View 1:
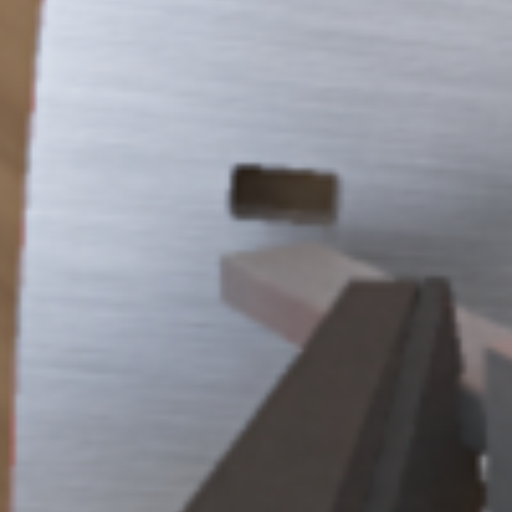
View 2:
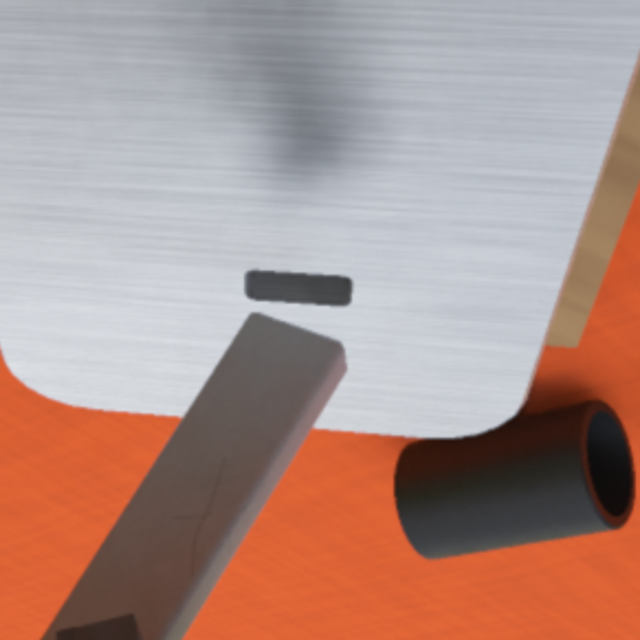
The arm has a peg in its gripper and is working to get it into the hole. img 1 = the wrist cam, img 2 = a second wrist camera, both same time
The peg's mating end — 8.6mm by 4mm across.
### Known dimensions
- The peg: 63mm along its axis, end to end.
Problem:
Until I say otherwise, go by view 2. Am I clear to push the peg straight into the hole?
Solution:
No. Tilt the peg's back end 22 degrees to the right, pivoting on its leading end. Roll it 8 degrees clockwise, as seen from its back end. Shift the peg 0.8 mm to the left and 4.9 mm further from the camera. Then push it straight in.
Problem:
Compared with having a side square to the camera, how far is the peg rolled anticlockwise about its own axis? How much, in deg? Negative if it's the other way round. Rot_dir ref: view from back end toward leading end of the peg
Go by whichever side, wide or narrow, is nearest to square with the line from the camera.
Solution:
24
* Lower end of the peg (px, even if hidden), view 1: (268, 271)
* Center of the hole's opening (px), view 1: (284, 195)
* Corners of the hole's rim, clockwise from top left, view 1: (231, 162), (342, 172), (337, 227), (226, 218)
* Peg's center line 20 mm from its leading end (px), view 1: (384, 332)
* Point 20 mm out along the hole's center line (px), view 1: (292, 237)
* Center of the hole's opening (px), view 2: (298, 288)
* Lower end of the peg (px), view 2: (300, 337)
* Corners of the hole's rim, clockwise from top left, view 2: (244, 268), (354, 276), (350, 307), (244, 300)
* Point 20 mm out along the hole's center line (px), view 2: (269, 500)
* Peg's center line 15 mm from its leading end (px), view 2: (206, 487)
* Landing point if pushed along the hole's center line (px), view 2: (312, 254)
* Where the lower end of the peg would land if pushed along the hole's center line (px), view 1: (266, 253)
